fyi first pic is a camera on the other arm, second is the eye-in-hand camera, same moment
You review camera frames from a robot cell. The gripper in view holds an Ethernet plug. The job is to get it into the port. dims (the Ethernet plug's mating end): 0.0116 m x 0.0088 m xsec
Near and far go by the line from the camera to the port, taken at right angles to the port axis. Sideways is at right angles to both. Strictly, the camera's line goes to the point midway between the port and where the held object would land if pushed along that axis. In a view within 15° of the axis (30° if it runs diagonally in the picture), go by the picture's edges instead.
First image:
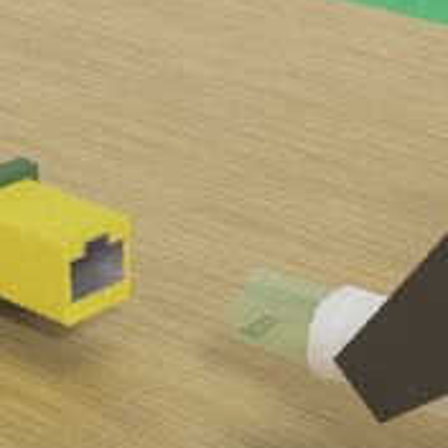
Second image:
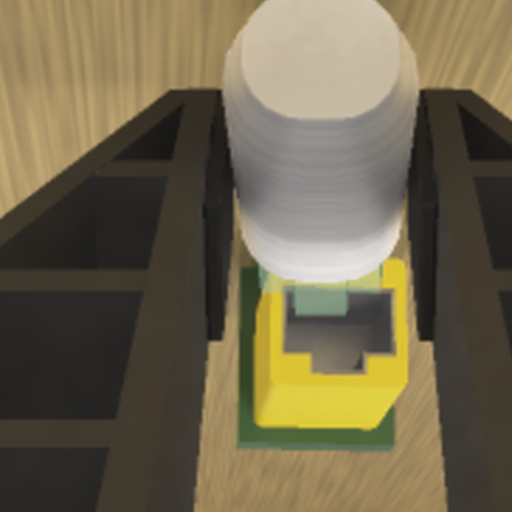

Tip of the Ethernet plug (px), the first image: (249,304)
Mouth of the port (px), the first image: (97,270)
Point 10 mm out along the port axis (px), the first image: (141,288)
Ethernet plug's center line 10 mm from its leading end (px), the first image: (302,320)
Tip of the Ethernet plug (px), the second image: (320,260)
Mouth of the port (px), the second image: (339,320)
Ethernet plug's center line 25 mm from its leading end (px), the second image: (320,176)
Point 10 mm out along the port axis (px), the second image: (350,297)
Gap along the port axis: 28.2 mm
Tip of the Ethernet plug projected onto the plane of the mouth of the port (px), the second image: (293,330)
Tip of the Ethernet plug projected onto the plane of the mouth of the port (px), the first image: (119,253)
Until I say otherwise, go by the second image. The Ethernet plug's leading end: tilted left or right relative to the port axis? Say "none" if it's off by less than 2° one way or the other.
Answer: Right
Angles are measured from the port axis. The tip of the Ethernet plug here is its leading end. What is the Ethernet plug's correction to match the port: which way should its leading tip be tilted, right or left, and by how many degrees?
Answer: Left, 6 degrees
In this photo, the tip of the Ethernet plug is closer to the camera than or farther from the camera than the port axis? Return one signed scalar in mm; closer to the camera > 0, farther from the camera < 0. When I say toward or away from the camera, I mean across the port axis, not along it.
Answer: +3.3
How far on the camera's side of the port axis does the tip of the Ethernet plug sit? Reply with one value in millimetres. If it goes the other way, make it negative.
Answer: +3.3
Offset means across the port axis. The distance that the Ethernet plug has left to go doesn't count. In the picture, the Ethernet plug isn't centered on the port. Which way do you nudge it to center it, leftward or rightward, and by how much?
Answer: Rightward, 4.3 mm
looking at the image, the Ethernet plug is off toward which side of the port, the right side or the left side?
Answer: the left side
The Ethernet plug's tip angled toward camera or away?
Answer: away
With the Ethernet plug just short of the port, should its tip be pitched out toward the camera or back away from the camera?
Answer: Out toward the camera
